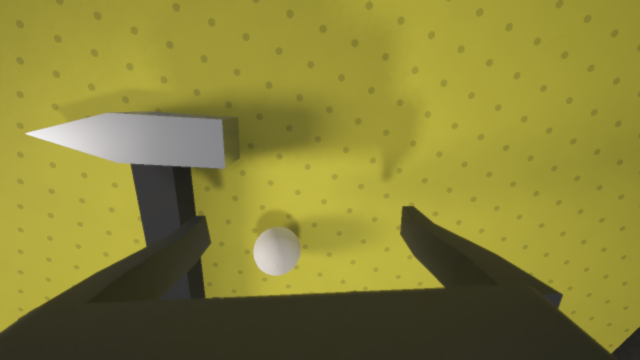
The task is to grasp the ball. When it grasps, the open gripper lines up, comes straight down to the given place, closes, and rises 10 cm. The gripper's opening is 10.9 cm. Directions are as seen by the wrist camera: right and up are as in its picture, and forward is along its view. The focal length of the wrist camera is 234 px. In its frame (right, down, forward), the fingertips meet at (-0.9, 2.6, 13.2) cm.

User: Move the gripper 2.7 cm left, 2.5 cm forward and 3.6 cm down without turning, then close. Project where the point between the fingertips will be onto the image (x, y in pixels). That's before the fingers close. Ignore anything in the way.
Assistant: (266, 272)

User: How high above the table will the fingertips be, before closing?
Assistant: 3.1 cm

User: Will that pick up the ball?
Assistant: No.

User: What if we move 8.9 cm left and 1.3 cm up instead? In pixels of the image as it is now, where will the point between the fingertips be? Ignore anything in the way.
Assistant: (147, 201)

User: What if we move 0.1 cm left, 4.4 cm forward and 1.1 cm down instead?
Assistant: (306, 227)
